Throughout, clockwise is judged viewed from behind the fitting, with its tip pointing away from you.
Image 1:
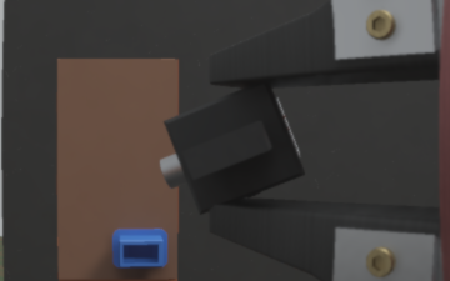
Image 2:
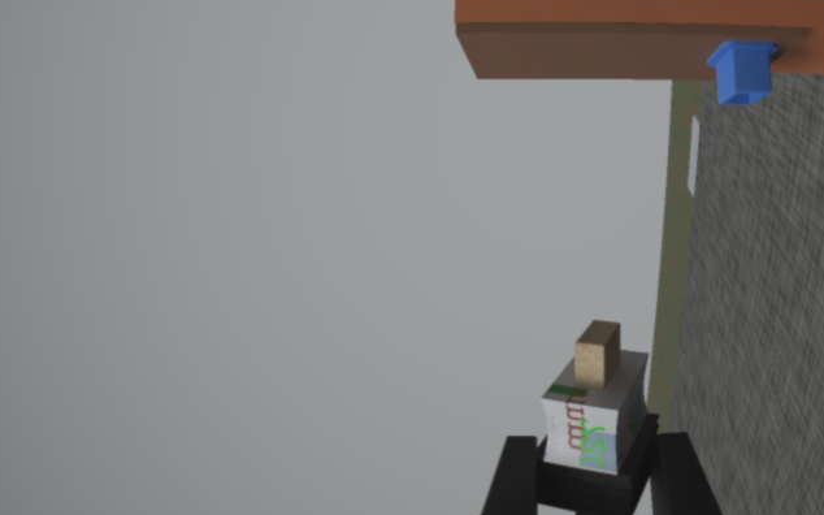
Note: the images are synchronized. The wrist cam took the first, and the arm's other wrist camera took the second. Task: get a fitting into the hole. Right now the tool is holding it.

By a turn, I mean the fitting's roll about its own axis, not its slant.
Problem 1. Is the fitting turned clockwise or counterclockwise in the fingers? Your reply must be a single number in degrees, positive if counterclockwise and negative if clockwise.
21
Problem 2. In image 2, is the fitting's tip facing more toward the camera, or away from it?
Toward
